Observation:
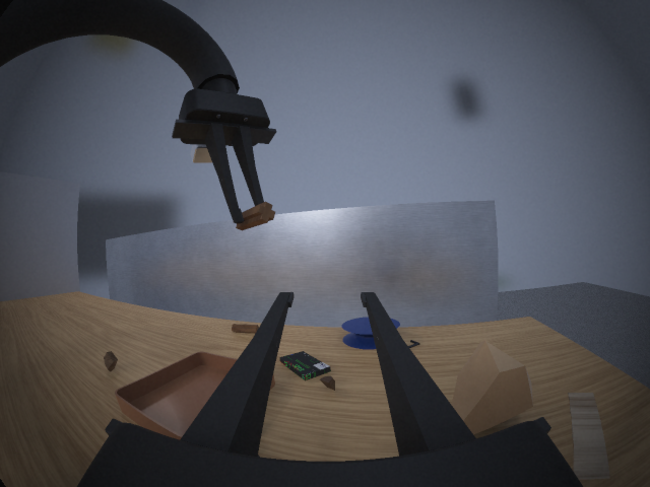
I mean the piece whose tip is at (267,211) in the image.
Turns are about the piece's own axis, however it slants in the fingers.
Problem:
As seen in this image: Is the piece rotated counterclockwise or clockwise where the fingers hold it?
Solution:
clockwise
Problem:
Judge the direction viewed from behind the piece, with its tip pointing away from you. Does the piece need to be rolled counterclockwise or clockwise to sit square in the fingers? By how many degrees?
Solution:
clockwise, 26°
